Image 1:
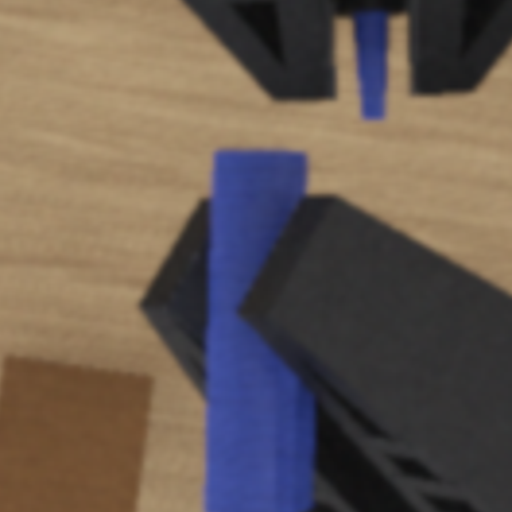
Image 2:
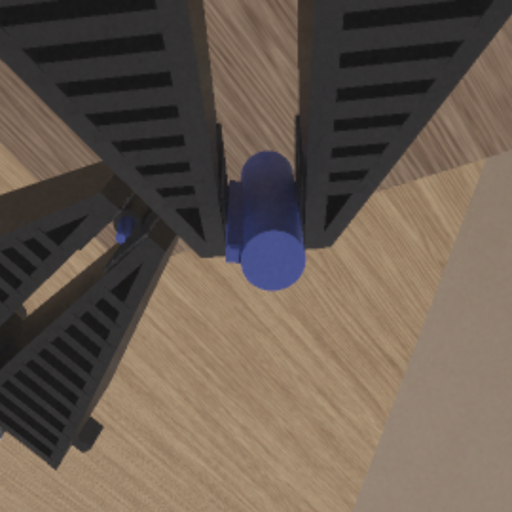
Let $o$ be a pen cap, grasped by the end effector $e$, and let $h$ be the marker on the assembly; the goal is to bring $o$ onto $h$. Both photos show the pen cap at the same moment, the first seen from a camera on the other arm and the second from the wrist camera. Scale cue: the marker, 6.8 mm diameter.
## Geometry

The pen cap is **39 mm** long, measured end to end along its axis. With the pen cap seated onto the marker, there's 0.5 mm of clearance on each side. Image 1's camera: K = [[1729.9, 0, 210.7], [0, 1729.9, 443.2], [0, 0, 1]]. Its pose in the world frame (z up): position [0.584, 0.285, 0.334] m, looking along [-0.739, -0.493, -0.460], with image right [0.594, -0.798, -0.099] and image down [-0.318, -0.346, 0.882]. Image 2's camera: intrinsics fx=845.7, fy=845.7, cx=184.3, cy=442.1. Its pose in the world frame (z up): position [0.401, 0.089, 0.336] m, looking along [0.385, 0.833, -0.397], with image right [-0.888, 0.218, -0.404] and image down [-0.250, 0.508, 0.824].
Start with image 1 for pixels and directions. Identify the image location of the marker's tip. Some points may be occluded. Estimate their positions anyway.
[373, 119]
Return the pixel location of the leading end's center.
[260, 151]
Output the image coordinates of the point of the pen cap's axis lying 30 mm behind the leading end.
[252, 435]
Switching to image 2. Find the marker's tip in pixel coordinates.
[120, 238]
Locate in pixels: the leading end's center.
[266, 176]
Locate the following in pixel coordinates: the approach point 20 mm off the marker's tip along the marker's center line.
[102, 277]
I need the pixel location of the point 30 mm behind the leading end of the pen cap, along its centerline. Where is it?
[271, 239]
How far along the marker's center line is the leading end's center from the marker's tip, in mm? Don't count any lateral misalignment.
0.5 mm
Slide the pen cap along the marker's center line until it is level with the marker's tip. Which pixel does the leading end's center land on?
[266, 175]
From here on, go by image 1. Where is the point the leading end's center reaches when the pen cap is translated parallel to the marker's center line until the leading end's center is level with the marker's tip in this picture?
[260, 147]
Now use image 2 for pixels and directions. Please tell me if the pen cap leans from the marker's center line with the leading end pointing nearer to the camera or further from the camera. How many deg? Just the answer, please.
Nearer, 1.7°
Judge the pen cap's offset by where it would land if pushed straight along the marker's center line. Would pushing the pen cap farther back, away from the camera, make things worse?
No
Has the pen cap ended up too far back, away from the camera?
No
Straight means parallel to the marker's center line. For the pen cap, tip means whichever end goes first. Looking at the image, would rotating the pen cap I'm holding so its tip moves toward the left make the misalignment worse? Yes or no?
Yes
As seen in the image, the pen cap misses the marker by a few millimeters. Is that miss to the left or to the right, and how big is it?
To the right, 24.5 mm
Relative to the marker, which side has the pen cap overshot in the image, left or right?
Right
